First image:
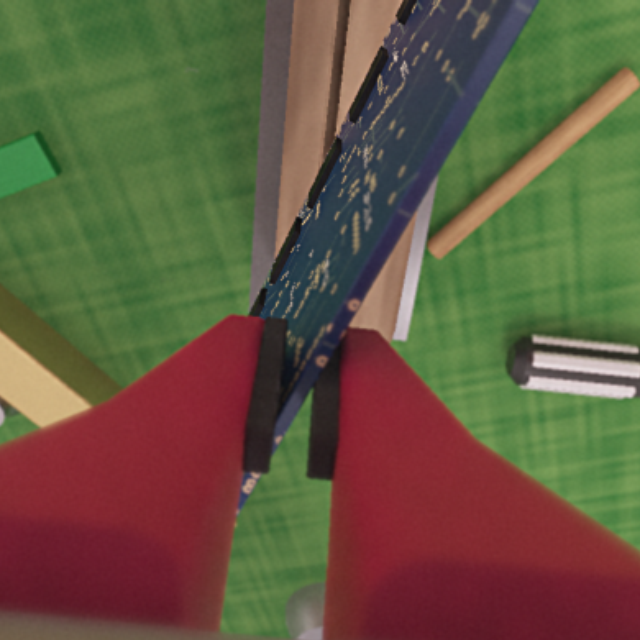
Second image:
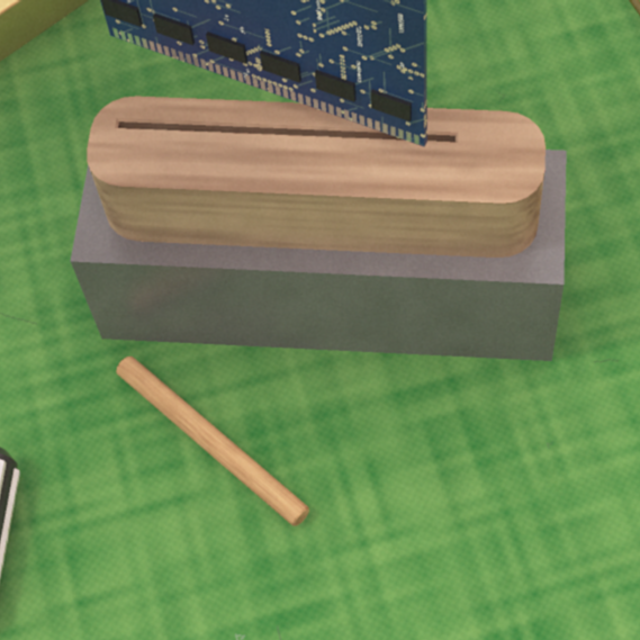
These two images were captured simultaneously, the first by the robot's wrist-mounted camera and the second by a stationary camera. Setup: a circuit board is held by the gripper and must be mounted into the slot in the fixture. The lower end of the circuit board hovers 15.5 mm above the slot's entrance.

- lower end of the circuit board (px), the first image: [317, 183]
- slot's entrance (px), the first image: [330, 137]
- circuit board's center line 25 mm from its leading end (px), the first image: [311, 240]
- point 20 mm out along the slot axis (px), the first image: [327, 170]
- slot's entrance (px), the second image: [285, 130]
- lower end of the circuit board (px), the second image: [265, 88]
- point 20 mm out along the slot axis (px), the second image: [278, 82]
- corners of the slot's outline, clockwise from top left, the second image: [124, 120], [449, 133], [449, 140], [123, 127]
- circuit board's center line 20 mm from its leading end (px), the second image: [257, 36]
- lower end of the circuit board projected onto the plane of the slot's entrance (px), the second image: [271, 125]
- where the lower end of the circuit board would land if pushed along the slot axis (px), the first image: [320, 157]

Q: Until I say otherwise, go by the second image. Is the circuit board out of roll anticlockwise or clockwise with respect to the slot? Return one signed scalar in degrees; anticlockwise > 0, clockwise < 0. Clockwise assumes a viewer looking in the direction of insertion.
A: -20.1

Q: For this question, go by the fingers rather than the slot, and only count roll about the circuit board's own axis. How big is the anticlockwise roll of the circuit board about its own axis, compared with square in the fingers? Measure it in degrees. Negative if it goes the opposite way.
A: -20.1

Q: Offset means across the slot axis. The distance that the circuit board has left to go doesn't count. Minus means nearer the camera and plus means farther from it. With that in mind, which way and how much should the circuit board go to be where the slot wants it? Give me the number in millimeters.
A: -2 mm

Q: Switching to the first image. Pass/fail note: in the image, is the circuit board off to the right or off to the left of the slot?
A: Off to the left
